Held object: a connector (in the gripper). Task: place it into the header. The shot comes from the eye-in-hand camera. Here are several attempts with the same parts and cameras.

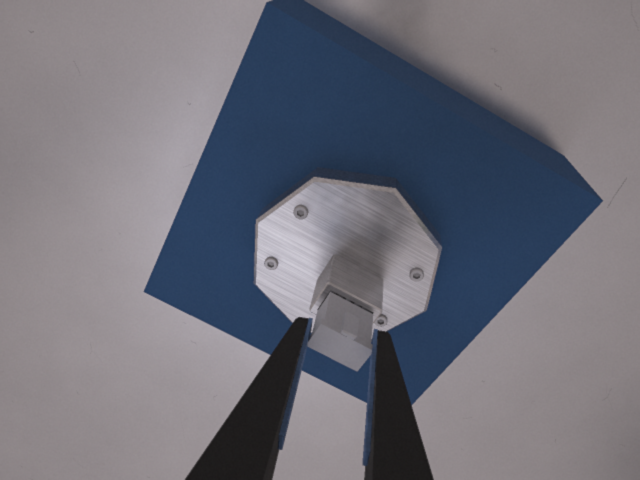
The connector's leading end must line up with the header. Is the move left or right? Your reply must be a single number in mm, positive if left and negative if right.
0.0
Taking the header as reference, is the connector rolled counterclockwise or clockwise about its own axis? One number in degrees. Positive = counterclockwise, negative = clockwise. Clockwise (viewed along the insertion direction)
0
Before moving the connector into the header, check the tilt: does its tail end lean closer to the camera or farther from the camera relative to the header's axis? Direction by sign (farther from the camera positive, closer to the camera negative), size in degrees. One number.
0
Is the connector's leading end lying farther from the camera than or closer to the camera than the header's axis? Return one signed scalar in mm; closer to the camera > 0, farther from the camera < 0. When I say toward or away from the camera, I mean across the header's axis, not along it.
0.0
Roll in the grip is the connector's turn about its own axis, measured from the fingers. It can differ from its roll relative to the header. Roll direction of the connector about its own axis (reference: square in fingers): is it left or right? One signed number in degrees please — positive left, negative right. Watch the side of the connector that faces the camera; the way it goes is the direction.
-22
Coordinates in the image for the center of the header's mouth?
[345, 311]

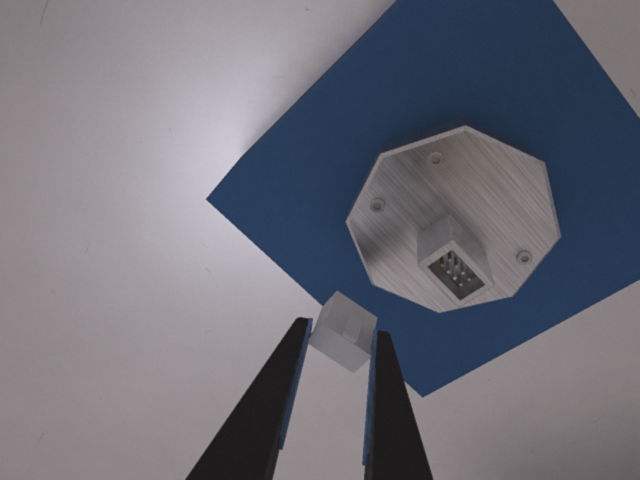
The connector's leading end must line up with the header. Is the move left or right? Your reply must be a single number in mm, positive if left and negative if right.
-26.9
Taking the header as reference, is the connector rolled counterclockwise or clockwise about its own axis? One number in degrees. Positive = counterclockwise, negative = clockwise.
12
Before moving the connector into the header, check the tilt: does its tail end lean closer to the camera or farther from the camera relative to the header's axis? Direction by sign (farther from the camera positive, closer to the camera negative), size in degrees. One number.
2
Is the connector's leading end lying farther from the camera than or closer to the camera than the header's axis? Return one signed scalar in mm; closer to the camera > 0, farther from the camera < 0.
-11.6
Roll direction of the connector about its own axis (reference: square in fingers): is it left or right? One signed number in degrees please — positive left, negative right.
-27
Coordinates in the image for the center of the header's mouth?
[456, 275]

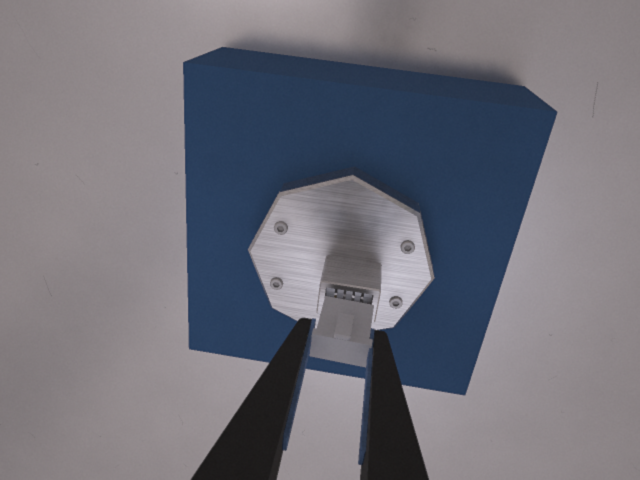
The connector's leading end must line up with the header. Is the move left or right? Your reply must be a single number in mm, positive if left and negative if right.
0.3
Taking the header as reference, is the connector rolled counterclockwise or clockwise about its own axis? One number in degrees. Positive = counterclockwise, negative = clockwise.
0
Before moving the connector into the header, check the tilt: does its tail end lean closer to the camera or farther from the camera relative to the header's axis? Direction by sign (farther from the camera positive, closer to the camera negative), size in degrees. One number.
8
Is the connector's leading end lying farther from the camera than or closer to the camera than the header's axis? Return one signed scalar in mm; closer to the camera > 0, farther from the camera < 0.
1.6
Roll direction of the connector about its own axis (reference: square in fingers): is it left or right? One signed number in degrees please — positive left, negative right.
0
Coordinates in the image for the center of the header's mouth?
[347, 302]
